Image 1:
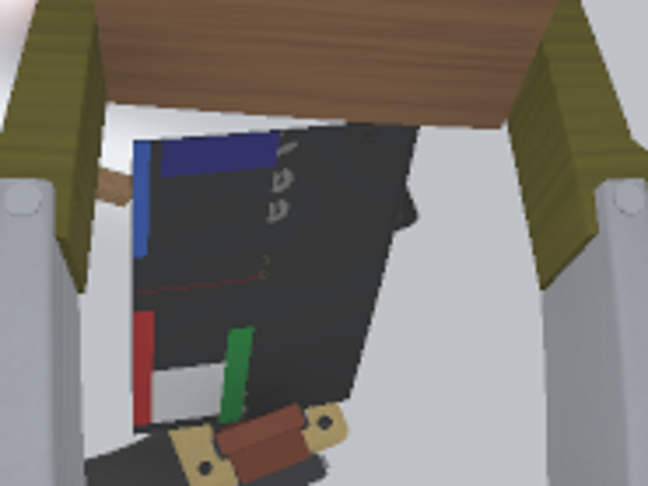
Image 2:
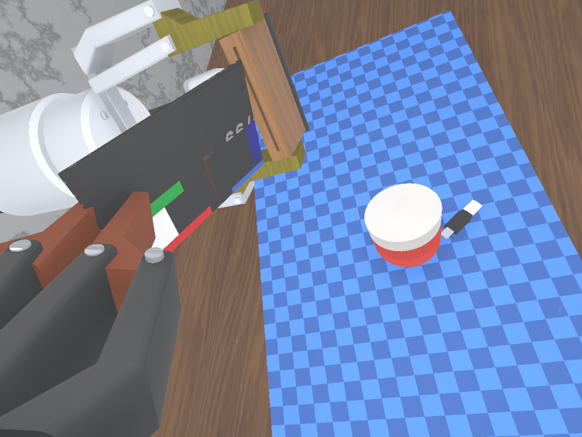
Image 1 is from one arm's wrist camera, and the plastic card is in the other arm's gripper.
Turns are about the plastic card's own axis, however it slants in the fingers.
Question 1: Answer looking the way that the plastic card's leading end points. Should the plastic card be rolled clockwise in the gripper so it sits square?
yes
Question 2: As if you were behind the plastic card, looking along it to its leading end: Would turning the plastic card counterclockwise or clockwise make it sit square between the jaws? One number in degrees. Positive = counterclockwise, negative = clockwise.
-14
